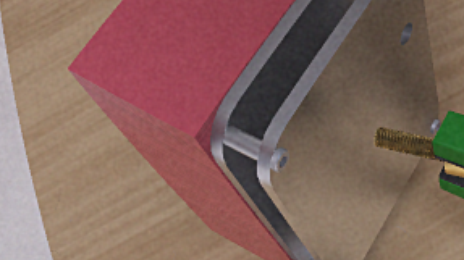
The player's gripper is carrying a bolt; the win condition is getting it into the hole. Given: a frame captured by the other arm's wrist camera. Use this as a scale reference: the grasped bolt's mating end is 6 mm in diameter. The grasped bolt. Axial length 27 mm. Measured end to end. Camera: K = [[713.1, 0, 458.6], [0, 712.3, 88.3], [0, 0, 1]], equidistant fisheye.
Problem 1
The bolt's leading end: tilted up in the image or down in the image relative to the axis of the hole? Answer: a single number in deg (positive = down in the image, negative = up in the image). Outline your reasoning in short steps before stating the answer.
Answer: Leading end at [377, 136]
10 mm back along its center line: [411, 144]
If it were straight, that would be at [409, 150]
The difference has a component of 6.2 px up in the image
At about 3.67 px/mm, that's 6.2 / 3.67 = 1.7 mm
Its tail end leans asin(1.7 / 10) = 10° that way, so its leading end points down in the image
Answer: 10
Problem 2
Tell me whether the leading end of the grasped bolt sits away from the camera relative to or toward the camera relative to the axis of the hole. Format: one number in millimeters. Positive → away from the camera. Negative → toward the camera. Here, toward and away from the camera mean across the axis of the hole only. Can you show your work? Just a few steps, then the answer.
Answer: Leading end at [377, 136], hole at [406, 33]
Gap along the axis ≈ 9.2 mm
Pushed straight in, it lands at [349, 124]
Its miss has a component of 19.5 px toward the camera
Scale that way ≈ 1.3 px/mm
Offset = 19.5 / 1.3 = 15.0 mm
Answer: -15.0
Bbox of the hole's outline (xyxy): [400, 22, 412, 45]
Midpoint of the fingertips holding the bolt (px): [444, 151]
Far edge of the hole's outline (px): [410, 36]
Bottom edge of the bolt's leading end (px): [375, 146]
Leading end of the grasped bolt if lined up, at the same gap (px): [433, 43]
